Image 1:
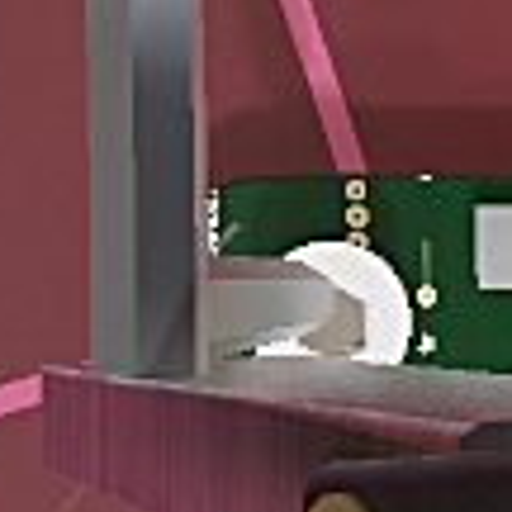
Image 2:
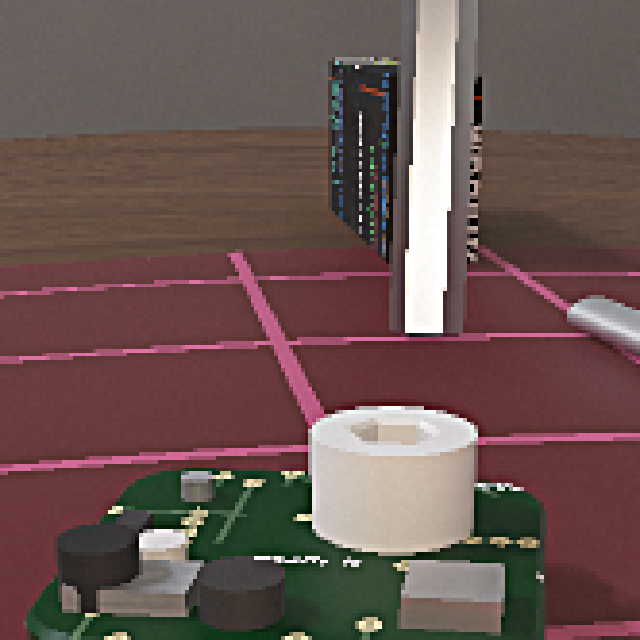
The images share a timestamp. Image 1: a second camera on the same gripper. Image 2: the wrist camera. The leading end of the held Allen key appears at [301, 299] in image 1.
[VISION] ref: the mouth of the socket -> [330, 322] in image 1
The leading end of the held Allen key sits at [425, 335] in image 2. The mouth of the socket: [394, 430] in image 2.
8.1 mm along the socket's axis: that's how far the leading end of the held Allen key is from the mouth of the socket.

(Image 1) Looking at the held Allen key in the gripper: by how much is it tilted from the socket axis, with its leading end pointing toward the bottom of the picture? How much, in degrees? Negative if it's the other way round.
0

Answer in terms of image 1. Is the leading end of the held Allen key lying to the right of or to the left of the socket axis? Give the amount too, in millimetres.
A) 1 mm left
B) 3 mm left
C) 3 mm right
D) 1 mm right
B

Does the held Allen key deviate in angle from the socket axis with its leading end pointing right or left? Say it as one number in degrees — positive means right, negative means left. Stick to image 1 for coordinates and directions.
9

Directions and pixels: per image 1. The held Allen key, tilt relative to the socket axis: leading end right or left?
right

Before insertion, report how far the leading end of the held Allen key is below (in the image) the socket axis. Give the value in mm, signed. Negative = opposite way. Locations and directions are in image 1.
-2

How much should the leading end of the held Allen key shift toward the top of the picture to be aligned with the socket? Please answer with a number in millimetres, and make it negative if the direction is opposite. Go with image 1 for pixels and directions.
-2
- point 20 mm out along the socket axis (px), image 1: [341, 331]
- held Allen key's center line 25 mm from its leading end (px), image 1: [254, 303]
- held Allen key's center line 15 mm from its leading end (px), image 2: [433, 168]
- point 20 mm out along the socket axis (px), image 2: [397, 207]
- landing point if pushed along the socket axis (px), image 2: [423, 422]
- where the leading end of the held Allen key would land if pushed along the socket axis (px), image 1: [299, 297]

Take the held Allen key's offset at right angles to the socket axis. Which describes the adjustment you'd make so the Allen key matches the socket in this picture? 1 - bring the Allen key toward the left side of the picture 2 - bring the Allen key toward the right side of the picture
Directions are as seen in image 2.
1

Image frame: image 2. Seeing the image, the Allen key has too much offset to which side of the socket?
The right

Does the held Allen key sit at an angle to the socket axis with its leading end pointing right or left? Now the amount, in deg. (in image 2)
1° left
